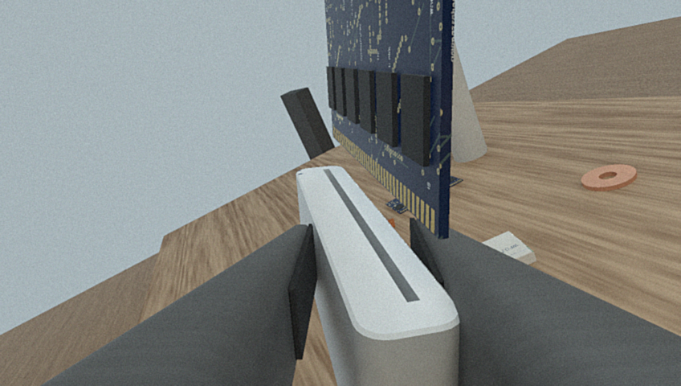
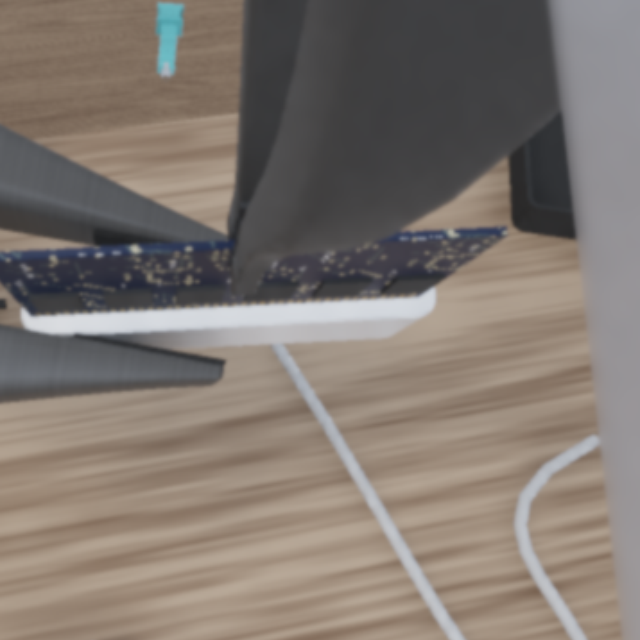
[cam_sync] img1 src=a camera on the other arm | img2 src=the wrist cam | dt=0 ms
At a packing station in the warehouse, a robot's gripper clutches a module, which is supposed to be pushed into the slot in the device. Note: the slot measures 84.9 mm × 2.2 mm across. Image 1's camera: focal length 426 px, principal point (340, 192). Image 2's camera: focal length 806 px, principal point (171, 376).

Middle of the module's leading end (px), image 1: (368, 168)

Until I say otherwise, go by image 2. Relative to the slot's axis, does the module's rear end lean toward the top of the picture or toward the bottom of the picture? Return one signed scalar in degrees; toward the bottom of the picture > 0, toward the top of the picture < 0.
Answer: 0
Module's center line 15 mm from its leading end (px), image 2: (230, 288)
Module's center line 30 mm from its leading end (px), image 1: (363, 31)
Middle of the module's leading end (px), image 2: (225, 304)
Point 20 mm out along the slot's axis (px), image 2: (243, 279)
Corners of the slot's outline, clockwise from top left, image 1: (323, 170), (329, 169), (417, 295), (404, 297)

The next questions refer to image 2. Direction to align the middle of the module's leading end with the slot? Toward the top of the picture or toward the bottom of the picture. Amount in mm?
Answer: Up, 3 mm

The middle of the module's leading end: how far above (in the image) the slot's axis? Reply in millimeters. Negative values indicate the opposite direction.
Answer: -3
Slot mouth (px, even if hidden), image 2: (235, 299)
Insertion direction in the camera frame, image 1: [0.05, 0.95, 0.31]

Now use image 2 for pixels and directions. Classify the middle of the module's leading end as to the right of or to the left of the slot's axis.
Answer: Left

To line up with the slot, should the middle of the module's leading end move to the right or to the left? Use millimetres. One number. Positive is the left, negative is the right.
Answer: -3
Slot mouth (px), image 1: (353, 210)
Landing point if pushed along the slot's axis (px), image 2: (221, 314)
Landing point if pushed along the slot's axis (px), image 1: (369, 213)

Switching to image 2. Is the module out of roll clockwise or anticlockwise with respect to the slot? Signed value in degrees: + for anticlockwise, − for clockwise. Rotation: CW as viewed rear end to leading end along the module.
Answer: 0
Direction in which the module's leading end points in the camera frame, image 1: [0.05, 0.95, 0.31]
